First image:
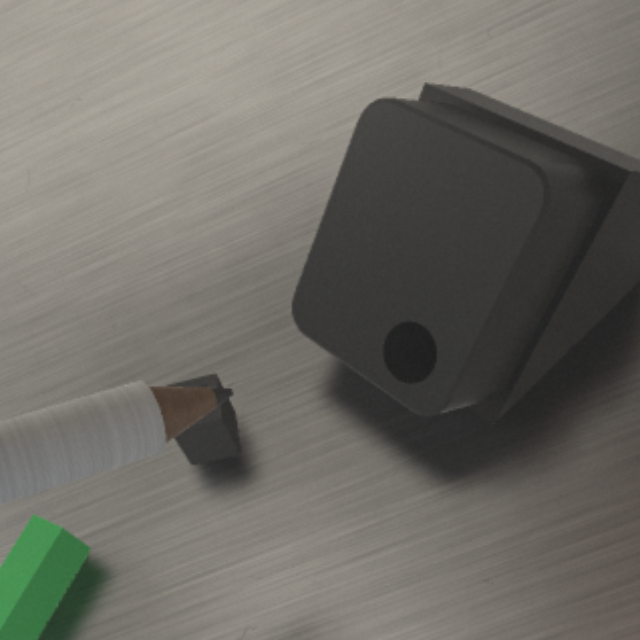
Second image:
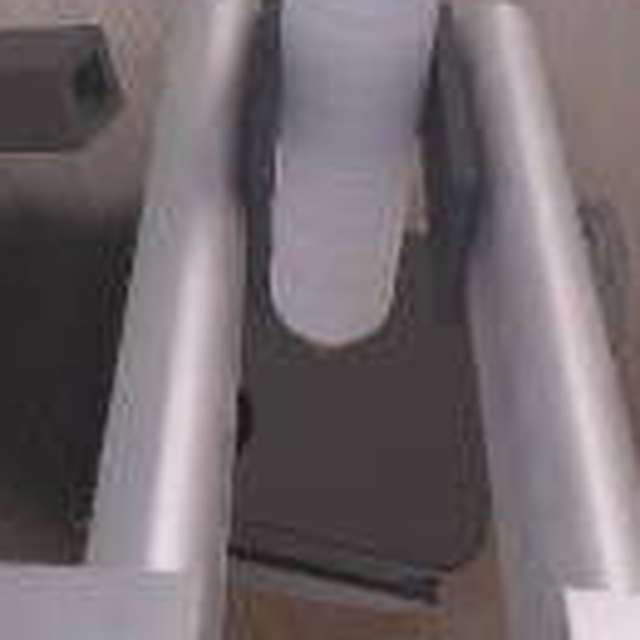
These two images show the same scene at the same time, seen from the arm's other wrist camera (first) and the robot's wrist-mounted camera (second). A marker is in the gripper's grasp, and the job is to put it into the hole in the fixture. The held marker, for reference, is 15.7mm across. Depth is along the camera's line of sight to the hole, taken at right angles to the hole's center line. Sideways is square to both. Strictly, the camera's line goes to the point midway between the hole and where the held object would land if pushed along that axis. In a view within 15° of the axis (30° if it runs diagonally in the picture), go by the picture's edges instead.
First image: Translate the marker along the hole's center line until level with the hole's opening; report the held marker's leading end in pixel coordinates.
(412, 355)

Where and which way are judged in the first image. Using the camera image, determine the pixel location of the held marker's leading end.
(231, 392)

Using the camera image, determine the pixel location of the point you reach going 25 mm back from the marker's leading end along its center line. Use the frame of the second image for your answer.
(333, 265)

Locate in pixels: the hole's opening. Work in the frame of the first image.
(409, 352)

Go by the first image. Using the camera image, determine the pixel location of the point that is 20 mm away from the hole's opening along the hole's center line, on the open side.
(362, 362)

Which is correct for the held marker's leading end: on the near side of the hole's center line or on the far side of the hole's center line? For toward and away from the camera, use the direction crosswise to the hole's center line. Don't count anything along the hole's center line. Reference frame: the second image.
Near side

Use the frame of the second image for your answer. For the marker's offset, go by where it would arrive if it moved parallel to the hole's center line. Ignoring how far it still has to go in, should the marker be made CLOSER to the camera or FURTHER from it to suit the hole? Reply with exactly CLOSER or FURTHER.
FURTHER

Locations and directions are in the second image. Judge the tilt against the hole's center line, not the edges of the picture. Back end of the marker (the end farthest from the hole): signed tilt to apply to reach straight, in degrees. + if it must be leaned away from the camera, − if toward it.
5°

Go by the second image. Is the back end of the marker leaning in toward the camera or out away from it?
toward

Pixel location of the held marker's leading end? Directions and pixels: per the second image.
(325, 354)

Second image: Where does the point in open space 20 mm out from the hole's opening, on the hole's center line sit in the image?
(238, 398)

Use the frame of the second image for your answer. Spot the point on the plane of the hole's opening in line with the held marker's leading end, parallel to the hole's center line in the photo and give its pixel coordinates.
(205, 422)

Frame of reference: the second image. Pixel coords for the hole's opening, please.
(208, 416)

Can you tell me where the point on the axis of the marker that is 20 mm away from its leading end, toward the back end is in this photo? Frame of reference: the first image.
(146, 418)

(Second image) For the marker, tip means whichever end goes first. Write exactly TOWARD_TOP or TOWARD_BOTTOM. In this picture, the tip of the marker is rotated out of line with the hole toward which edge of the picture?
TOWARD_BOTTOM

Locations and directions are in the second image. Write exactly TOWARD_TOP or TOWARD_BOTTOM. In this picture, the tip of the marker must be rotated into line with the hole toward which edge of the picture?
TOWARD_TOP
